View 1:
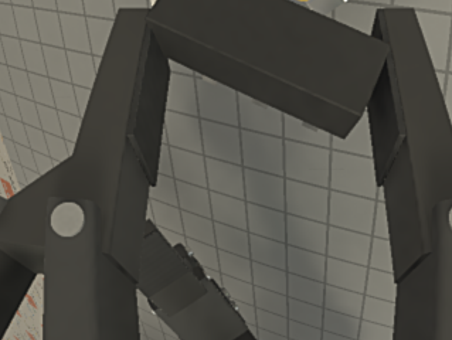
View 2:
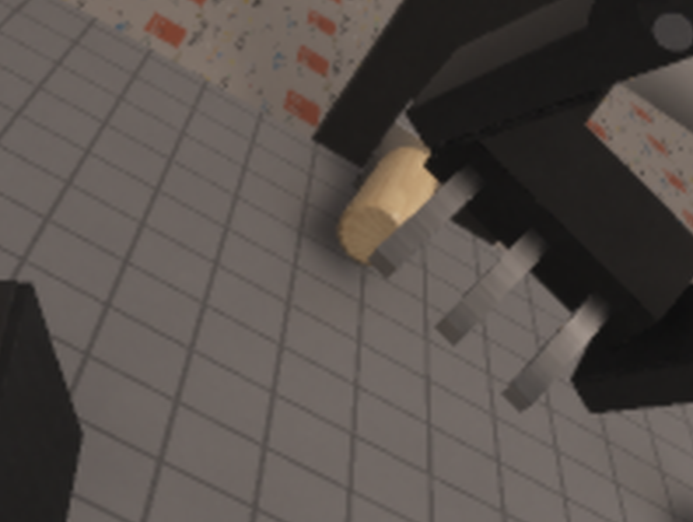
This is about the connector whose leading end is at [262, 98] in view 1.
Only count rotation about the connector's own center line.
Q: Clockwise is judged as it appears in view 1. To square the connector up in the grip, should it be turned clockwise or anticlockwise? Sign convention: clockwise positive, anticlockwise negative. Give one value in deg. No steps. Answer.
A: -25.3
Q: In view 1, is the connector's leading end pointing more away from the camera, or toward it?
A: away
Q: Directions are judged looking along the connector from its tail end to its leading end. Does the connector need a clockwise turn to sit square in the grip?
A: no
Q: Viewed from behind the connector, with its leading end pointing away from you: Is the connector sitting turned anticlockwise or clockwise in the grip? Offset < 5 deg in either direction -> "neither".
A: clockwise
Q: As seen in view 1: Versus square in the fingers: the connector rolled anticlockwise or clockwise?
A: clockwise
